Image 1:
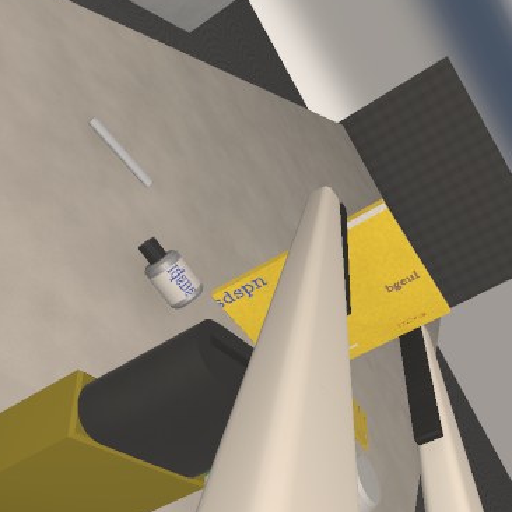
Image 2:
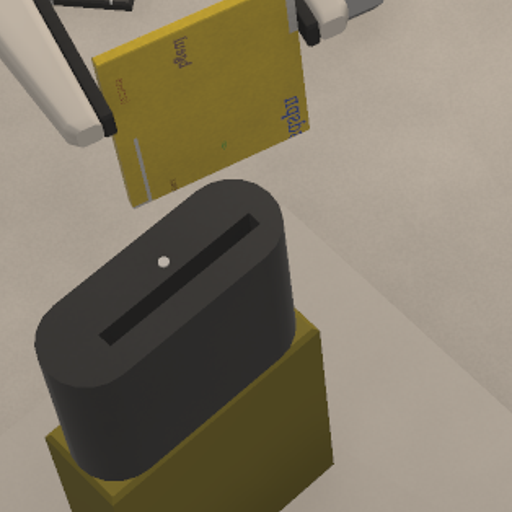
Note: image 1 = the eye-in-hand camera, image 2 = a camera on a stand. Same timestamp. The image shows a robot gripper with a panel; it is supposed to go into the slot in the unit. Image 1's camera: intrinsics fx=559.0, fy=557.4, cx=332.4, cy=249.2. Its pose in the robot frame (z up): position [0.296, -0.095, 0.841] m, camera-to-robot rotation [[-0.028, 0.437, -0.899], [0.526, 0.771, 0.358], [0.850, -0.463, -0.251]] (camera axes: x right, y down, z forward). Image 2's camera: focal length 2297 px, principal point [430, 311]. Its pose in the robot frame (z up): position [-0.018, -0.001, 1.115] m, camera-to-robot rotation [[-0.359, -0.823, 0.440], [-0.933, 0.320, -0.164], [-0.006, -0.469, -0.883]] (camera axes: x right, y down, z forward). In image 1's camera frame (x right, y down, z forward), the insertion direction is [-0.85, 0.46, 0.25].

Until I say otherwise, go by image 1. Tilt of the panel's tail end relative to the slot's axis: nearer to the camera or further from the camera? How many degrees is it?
1° further

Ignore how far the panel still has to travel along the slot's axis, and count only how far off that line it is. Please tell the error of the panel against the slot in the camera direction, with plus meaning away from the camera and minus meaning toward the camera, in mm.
-16 mm

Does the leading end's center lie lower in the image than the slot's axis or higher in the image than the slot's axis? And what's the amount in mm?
5 mm higher

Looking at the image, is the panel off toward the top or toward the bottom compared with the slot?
It's off toward the top of the image.

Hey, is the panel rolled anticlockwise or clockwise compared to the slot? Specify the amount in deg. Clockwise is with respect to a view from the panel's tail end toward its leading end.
16° clockwise

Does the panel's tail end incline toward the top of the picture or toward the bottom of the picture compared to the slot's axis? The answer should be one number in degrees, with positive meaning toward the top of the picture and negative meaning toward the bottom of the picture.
0

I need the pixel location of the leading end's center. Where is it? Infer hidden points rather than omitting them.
[254, 341]

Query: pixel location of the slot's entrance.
[251, 366]

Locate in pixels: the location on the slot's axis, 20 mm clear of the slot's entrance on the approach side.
[313, 335]

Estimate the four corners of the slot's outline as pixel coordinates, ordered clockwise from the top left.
[210, 334], [285, 385], [287, 394], [210, 344]

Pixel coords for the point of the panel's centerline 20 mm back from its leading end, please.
[326, 304]

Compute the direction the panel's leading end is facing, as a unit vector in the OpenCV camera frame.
[-0.86, 0.46, 0.24]

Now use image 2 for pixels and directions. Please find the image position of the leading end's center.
[220, 165]

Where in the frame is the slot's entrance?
[180, 278]

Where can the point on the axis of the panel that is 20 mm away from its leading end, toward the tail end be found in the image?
[208, 101]

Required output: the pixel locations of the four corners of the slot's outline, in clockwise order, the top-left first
[98, 334], [248, 212], [260, 223], [110, 346]

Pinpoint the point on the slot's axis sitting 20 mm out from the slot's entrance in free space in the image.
[168, 219]

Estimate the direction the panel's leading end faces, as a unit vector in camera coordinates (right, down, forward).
[0.02, 0.46, 0.89]

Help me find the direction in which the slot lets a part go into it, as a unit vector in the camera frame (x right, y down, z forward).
[0.01, 0.47, 0.88]

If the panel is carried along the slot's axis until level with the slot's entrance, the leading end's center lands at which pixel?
[226, 201]

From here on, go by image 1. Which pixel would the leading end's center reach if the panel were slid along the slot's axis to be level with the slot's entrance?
[214, 361]

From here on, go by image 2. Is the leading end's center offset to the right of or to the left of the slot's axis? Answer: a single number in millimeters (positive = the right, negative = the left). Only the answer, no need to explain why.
10

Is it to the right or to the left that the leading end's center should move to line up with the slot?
Left
